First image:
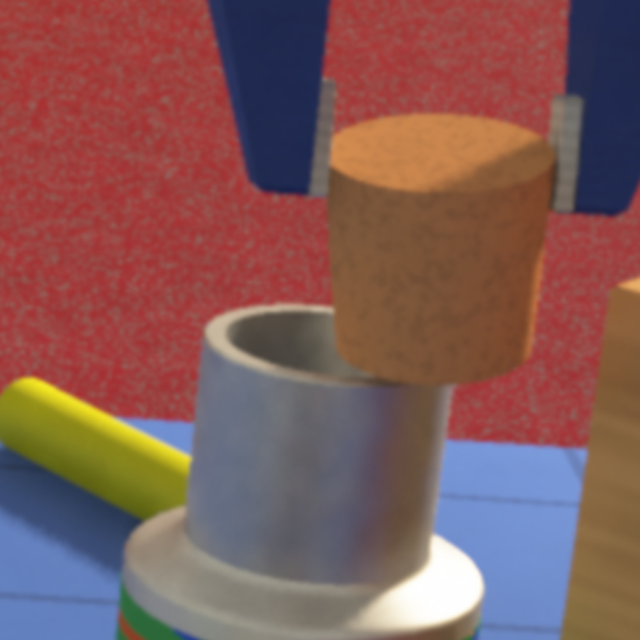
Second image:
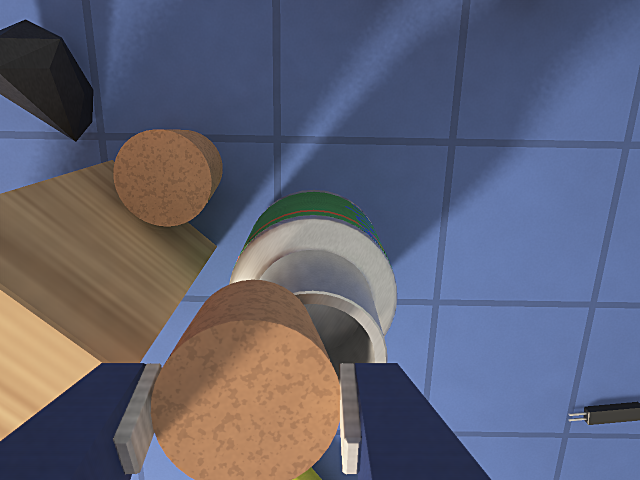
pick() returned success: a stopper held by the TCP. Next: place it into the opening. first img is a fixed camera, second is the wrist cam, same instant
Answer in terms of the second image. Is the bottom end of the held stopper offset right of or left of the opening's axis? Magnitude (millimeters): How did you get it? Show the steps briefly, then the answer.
Leading end at (253, 337), opening at (312, 361)
Gap along the axis ≈ 2.9 mm
Pushed straight in, it lands at (255, 330)
Its miss has a component of 60.3 px left
Scale that way ≈ 4.71 px/mm
Offset = 60.3 / 4.71 = 12.8 mm
Answer: left, 12.8 mm

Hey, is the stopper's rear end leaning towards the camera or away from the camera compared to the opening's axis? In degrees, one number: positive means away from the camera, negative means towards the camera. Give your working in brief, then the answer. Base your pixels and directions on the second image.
If it were straight, the stopper would be seen about 30° from end-on
It's seen about 24° from end-on
Its rear end leans 30 - 24 = 6° towards the camera, so its leading end points away from the camera
Answer: -6

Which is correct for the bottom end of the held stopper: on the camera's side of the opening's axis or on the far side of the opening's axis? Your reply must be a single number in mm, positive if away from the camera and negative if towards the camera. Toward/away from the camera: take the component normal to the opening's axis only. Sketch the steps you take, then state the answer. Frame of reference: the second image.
The second image: leading end at (253, 337), opening at (312, 361)
The first image: leading end at (432, 345), opening at (329, 342)
Let g be the gap along the axis, d the offset away from the second image's camera, and s the offset to the right in the second image
s ≈ -12.8 mm
In the second image it looks -4.6 mm out along the axis: 0.53 g + 0.84 d + 0.1 s = -4.6
In the first image it looks 1.2 mm out along the axis: 0.95 g + 0.3 d - 0.01 s = 1.2
Solving: g = 3.0 mm, d = -5.8 mm
Answer: -5.8

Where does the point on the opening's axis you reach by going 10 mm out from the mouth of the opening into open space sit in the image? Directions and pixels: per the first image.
(337, 268)

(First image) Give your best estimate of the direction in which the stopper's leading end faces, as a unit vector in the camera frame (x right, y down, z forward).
[0.02, 0.91, 0.41]

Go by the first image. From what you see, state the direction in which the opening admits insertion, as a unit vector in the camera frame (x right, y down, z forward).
[-0.08, 0.95, 0.31]

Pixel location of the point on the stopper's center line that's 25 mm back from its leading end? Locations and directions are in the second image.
(248, 406)

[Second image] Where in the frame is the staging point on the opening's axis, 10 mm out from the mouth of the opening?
(311, 389)

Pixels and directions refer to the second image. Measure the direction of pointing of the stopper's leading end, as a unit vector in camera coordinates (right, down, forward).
[-0.11, -0.20, 0.98]

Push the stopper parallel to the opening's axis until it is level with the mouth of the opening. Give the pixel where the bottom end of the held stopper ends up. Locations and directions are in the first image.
(430, 366)

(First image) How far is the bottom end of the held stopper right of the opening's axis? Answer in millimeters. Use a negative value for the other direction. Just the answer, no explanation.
13.0

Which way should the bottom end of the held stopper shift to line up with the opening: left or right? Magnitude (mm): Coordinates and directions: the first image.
left, 13.0 mm

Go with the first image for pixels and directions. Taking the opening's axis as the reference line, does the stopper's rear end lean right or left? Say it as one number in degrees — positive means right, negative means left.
-5

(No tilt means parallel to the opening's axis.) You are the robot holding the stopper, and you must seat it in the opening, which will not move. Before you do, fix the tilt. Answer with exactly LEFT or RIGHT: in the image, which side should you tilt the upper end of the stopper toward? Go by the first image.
RIGHT
